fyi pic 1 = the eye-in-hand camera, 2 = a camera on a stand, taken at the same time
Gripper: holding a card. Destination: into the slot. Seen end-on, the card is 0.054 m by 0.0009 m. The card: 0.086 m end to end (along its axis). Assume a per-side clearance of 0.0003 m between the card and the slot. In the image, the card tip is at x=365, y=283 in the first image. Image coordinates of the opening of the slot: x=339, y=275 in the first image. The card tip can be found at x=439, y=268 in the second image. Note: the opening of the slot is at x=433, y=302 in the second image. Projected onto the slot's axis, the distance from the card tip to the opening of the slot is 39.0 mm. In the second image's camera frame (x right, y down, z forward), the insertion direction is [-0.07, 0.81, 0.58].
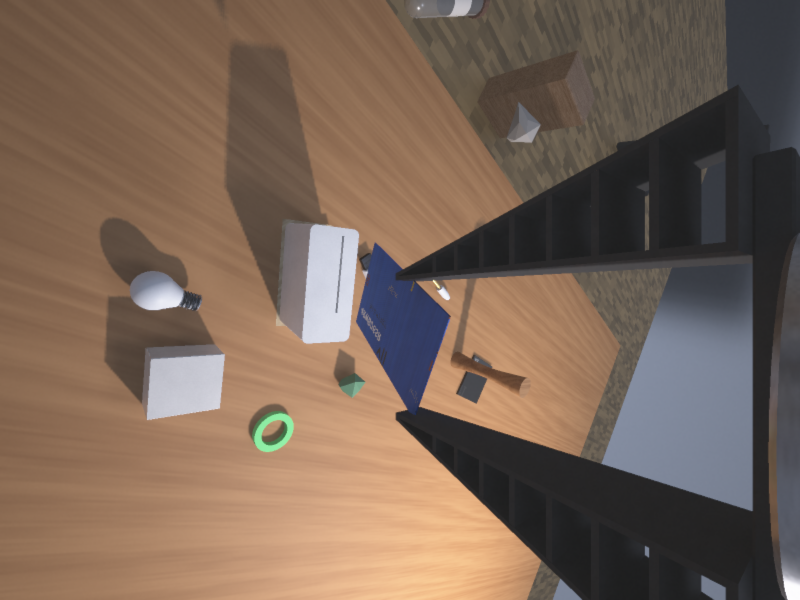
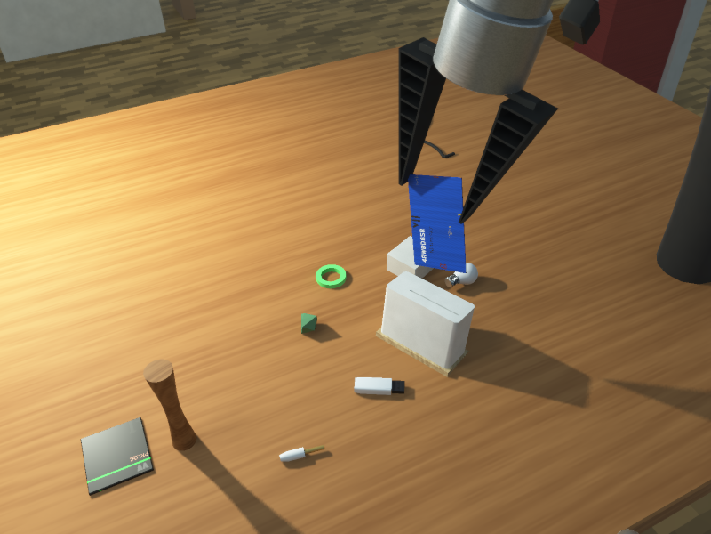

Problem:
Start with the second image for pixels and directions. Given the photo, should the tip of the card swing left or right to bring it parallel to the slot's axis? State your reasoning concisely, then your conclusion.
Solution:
Tip at x=439, y=268
50 mm back along its center line: x=436, y=216
If it were straight, that would be at x=448, y=221
The difference has a component of 12.7 px left
At about 1.16 px/mm, that's 12.7 / 1.16 = 10.9 mm
Its rear end leans asin(10.9 / 50) = 13° that way, so its tip points right
=> left

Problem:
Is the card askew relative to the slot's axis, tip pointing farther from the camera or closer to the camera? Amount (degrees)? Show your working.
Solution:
If it were straight, the card would be seen about 55° from end-on
It's seen about 68° from end-on
Its rear end leans 68 - 55 = 13° farther from the camera, so its tip points closer to the camera
=> 13 deg closer

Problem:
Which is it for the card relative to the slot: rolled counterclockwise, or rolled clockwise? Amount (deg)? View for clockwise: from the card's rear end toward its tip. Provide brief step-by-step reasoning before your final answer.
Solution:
Across its tip, its midline runs from x=416, y=264 to x=464, y=273
Matched to the slot, that would run from x=416, y=264 to x=464, y=273
So it's rolled about 0°
=> 0 deg

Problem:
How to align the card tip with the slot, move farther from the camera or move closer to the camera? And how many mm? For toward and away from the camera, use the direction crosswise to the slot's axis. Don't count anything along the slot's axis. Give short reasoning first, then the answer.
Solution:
The second image: tip at x=439, y=268, slot at x=433, y=302
The first image: tip at x=365, y=283, slot at x=339, y=275
Let g be the gap along the axis, d the offset away from the second image's camera, and s the offset to the right in the second image
s ≈ -0.1 mm
In the second image it looks 30.8 mm out along the axis: 0.79 g + 0.62 d = 30.8
In the first image it looks 16.4 mm out along the axis: 0.42 g - 0.69 d - 0.59 s = 16.4
Solving: g = 39.0 mm, d = 0.0 mm
=> 0.0 mm
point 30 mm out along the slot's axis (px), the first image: x=358, y=281
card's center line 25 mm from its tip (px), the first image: x=379, y=303
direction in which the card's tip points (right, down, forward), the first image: [-0.40, -0.47, 0.79]
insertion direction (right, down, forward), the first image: [-0.54, -0.19, 0.82]
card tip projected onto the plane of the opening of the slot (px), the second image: x=433, y=302
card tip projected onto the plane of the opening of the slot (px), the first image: x=339, y=275
